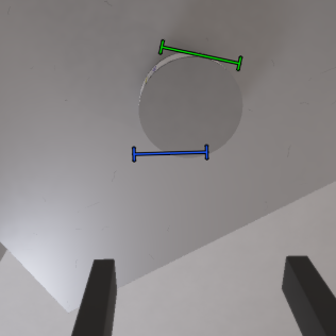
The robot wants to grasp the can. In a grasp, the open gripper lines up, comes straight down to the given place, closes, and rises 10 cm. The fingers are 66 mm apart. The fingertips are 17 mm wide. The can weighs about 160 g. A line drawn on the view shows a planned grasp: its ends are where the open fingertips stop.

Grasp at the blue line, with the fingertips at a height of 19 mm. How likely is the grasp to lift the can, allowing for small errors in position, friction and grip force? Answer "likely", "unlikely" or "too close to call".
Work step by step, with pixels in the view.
Open fingertips: (134, 154) and (206, 152)
Way in: a finger hits the can at (209, 150).
Answer: unlikely
